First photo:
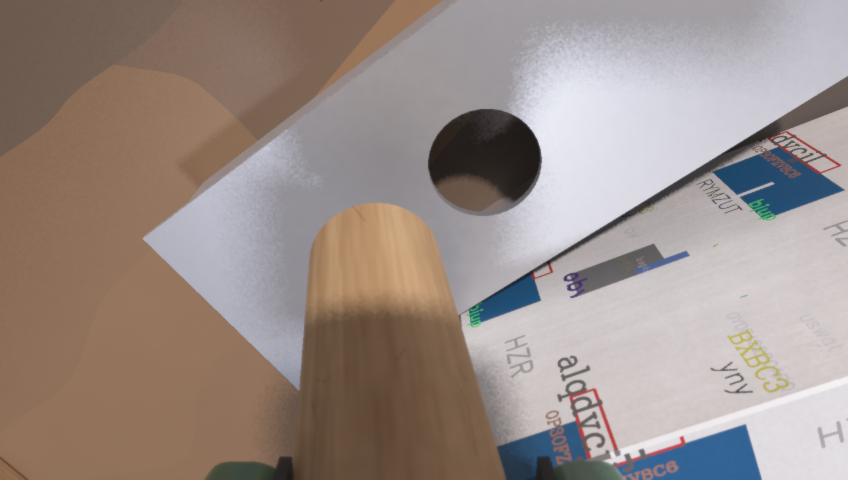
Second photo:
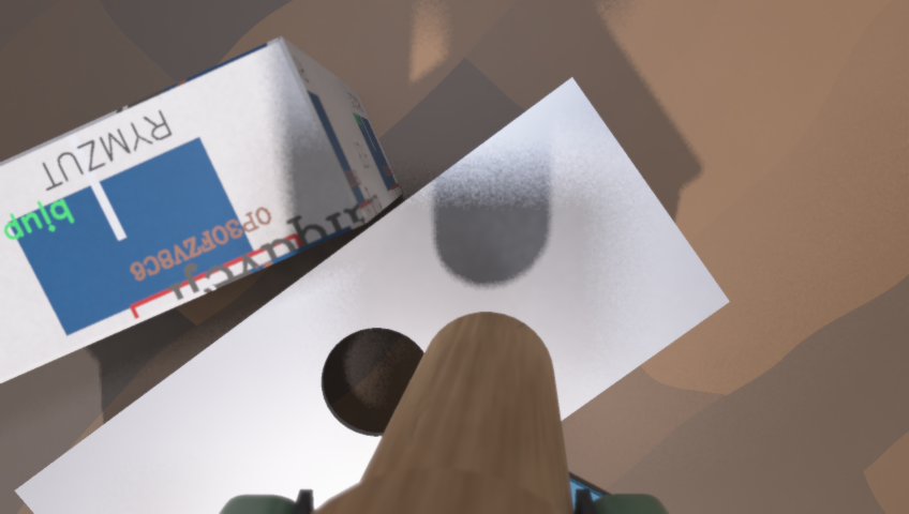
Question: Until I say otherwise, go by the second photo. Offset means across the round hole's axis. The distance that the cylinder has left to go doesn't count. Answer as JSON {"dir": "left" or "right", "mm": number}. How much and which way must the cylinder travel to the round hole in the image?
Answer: {"dir": "left", "mm": 19.6}
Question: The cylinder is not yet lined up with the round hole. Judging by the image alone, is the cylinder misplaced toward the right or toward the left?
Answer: Toward the right
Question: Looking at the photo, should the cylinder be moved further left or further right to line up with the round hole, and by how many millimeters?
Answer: Further left, 19.6 mm
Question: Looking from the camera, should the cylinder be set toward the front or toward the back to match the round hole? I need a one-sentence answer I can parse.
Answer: It should be set toward the back.
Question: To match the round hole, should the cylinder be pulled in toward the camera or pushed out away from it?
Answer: Pushed out
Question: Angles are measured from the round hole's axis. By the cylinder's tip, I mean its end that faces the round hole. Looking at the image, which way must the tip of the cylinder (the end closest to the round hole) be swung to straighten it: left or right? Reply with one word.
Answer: left
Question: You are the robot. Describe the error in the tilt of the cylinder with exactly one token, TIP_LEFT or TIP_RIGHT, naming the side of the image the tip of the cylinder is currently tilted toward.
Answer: TIP_RIGHT
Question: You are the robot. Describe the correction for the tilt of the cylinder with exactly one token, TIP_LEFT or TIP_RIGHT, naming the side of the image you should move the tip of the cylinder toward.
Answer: TIP_LEFT
